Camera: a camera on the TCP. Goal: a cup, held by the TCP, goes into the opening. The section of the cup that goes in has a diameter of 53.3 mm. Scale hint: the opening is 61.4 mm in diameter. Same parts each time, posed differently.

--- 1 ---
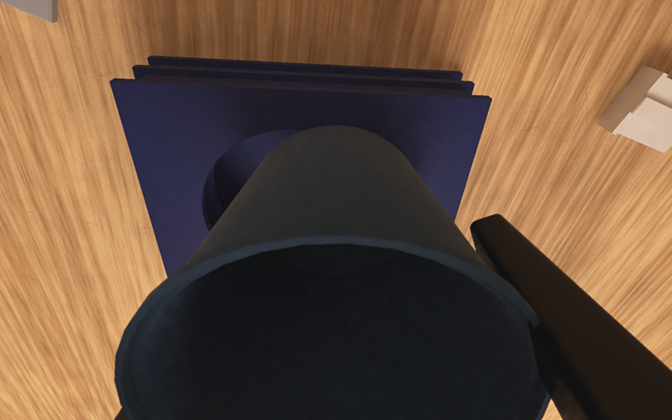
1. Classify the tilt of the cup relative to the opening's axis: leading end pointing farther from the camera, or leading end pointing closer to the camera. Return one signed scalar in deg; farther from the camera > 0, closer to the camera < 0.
5.3

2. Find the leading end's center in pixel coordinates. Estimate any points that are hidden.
[335, 209]

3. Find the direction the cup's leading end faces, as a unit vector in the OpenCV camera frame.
[0.00, -0.50, 0.87]

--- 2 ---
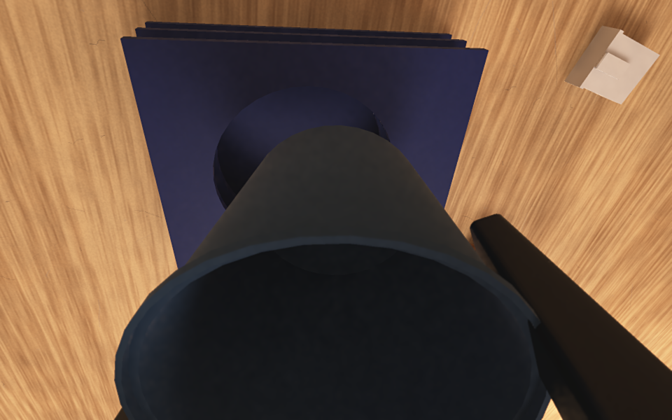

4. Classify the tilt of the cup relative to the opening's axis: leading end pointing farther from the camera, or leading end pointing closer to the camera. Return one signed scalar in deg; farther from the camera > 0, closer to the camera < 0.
7.2

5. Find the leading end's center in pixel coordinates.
[335, 209]

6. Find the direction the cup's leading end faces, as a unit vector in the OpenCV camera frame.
[0.00, -0.50, 0.87]

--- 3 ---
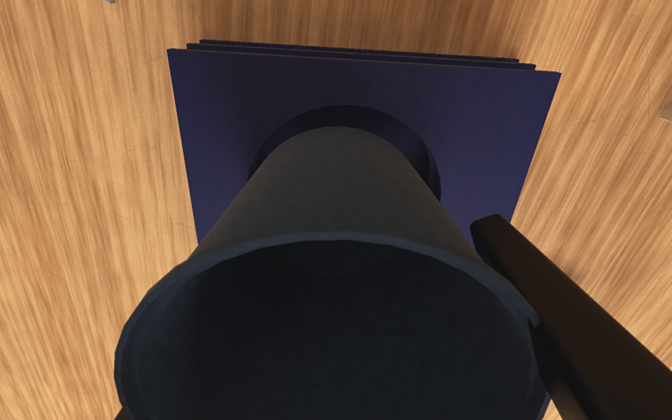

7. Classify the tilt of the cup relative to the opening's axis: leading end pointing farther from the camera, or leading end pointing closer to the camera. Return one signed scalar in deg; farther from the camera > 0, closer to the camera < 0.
0.5

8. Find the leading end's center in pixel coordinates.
[336, 210]

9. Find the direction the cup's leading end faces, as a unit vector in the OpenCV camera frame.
[0.01, -0.49, 0.87]

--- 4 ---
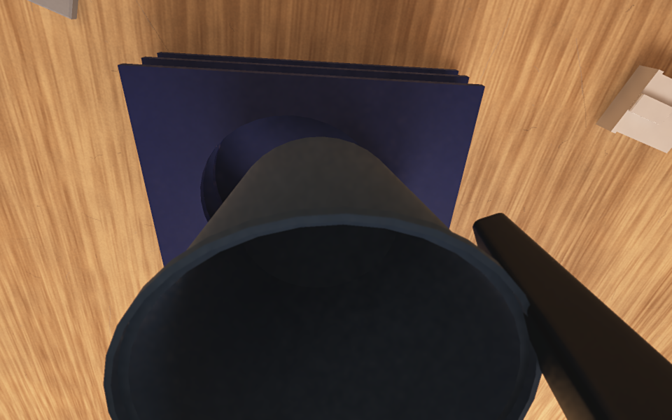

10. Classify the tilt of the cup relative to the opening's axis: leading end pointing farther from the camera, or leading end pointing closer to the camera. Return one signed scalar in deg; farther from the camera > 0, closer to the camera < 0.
5.1

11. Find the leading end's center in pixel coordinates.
[319, 219]

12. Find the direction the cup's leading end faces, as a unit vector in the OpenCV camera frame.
[-0.07, -0.43, 0.90]

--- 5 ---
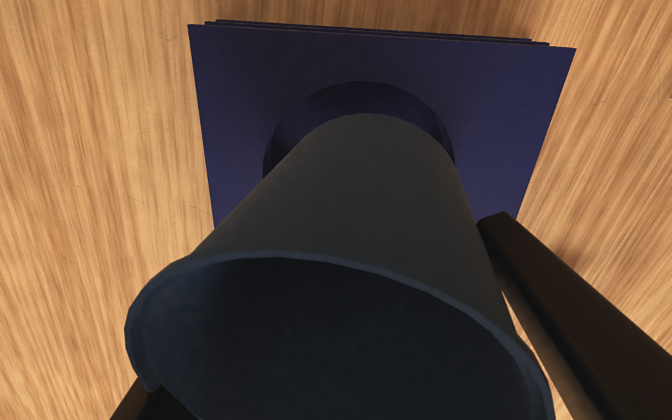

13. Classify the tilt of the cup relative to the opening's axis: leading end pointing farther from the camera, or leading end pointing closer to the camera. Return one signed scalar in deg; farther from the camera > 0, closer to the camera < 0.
-2.6

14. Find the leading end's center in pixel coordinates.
[368, 198]

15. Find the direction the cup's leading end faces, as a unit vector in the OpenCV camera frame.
[0.19, -0.56, 0.81]

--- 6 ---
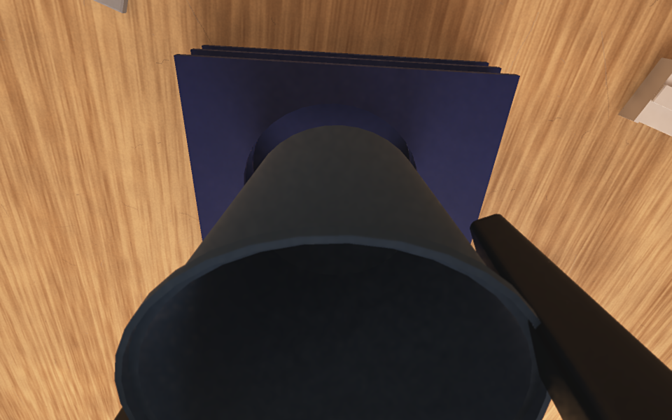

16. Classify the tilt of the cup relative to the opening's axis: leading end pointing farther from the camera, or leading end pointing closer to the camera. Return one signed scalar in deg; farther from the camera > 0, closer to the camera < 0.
-0.1

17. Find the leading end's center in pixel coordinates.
[336, 209]

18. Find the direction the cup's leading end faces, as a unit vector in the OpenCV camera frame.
[0.00, -0.50, 0.87]

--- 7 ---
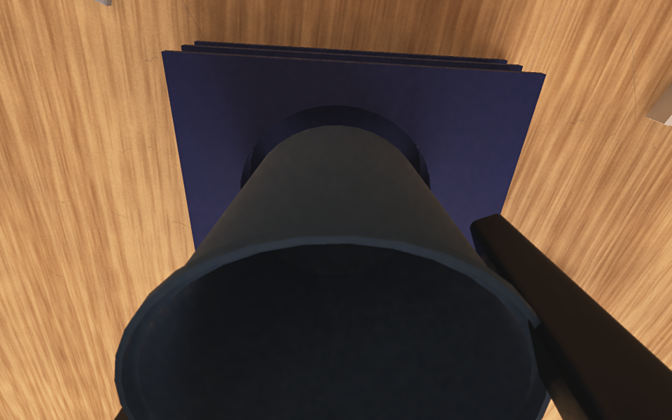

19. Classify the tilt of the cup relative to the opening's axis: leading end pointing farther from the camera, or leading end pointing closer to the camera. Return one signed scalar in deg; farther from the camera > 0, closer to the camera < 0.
0.0

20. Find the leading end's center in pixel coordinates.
[335, 209]

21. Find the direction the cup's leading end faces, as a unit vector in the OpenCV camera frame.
[0.00, -0.50, 0.87]

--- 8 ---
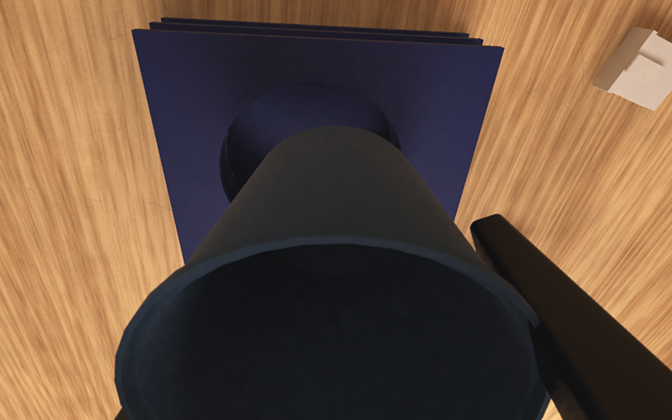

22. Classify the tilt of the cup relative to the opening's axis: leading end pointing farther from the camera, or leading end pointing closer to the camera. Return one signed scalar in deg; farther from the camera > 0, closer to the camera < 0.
4.4

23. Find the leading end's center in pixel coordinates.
[335, 209]

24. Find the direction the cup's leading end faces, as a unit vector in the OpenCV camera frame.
[0.00, -0.50, 0.87]
